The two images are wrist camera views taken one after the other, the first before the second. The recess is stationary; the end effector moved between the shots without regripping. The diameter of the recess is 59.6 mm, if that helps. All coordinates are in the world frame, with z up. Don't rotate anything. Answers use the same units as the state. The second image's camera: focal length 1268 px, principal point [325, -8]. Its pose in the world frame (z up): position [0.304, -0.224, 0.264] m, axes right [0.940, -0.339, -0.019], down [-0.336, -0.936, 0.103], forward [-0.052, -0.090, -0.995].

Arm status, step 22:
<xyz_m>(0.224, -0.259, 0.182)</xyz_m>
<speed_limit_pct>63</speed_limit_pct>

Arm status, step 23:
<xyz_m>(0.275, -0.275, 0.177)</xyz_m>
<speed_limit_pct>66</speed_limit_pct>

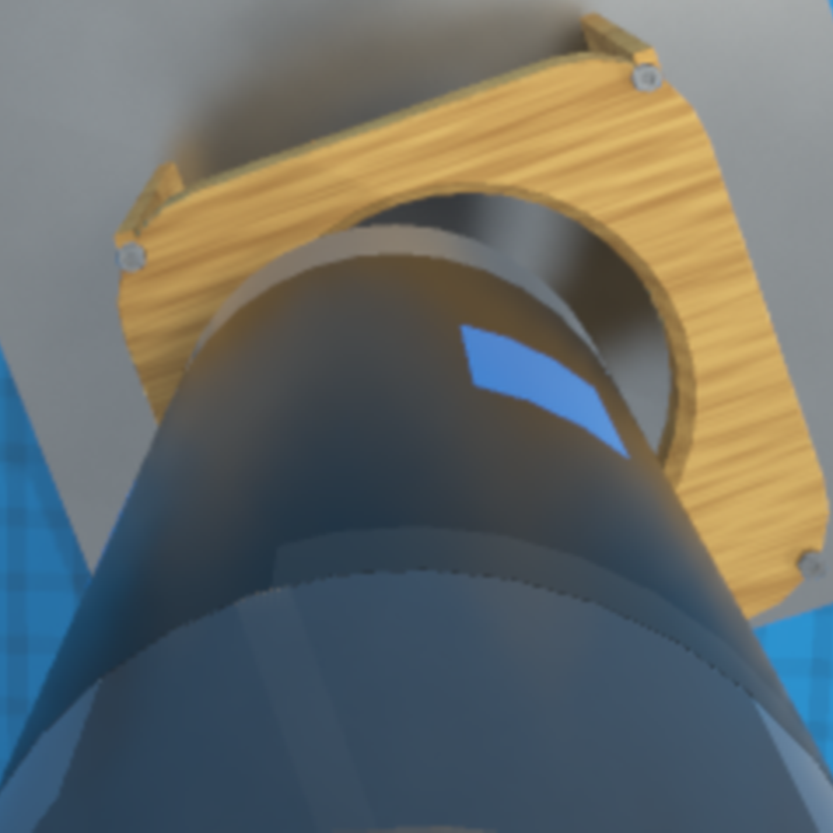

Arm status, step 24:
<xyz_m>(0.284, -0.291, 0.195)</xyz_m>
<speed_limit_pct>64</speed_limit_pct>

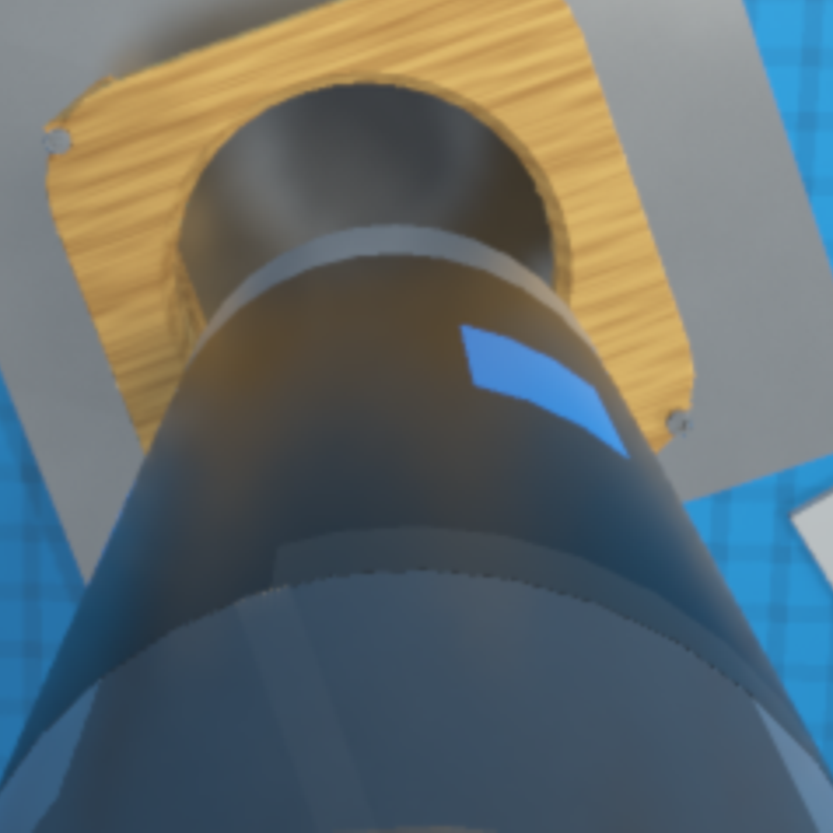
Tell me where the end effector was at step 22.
(0.224, -0.259, 0.182)
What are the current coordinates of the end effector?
(0.284, -0.291, 0.195)
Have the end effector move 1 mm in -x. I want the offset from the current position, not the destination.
(-0.001, 0.000, 0.000)
